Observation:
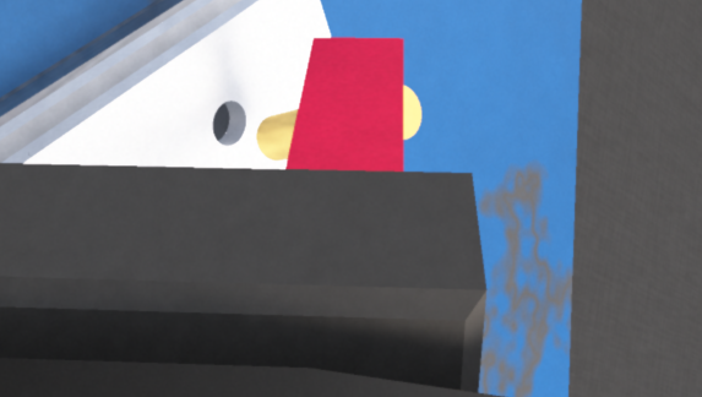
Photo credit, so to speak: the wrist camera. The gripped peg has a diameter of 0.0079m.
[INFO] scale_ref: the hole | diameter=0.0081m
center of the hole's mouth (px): (229, 123)
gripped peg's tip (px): (276, 138)
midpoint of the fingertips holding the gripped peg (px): (358, 107)
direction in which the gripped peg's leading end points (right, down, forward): [-0.57, 0.14, 0.81]
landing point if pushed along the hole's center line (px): (231, 130)
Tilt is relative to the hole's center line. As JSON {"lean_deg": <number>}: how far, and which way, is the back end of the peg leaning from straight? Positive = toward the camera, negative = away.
{"lean_deg": 17}
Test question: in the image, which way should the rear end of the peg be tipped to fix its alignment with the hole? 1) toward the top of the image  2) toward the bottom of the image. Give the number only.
2
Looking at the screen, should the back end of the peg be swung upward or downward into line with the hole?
downward
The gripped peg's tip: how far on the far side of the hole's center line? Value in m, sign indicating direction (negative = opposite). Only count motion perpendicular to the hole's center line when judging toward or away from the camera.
+0.0006
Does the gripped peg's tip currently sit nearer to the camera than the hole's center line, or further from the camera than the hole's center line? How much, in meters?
further, 0.0006 m
